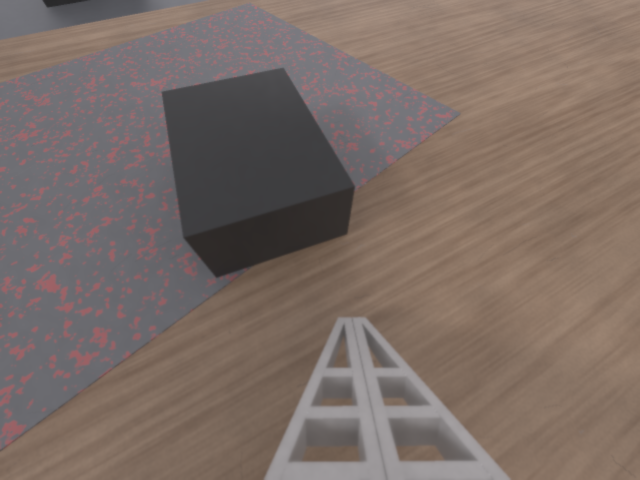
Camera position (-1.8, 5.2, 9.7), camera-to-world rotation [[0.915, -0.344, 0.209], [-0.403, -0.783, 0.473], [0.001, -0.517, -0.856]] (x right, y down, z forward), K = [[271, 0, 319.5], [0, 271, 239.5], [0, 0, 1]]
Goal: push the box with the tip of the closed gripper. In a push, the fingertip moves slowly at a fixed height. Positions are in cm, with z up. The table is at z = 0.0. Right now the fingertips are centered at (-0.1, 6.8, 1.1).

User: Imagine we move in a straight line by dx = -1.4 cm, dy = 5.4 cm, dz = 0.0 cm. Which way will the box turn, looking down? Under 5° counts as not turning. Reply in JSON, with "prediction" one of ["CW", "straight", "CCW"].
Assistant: {"prediction": "CW"}
